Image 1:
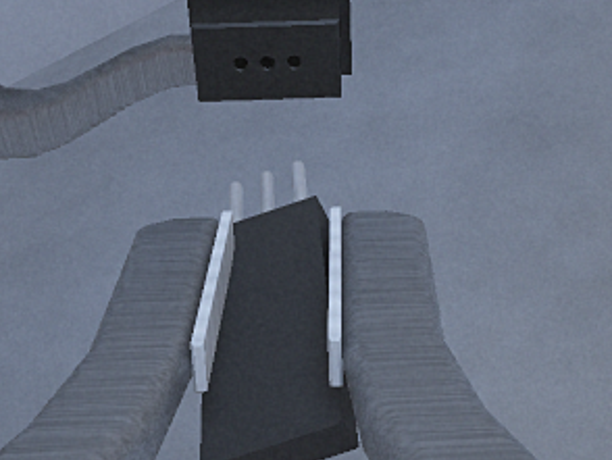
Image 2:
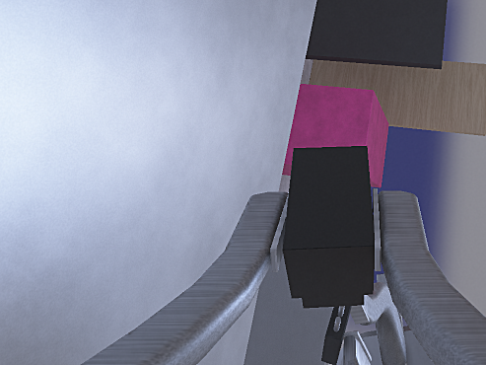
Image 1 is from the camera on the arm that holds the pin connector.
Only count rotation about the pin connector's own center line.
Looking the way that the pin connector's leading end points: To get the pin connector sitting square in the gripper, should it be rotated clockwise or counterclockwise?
clockwise
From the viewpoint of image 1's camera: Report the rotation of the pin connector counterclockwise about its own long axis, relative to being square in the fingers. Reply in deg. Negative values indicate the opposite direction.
17
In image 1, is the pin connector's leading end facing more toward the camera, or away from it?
away
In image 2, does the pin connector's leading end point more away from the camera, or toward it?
toward
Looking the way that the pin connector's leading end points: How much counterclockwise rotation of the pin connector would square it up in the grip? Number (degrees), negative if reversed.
-17
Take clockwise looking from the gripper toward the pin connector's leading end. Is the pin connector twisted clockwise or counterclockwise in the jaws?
counterclockwise
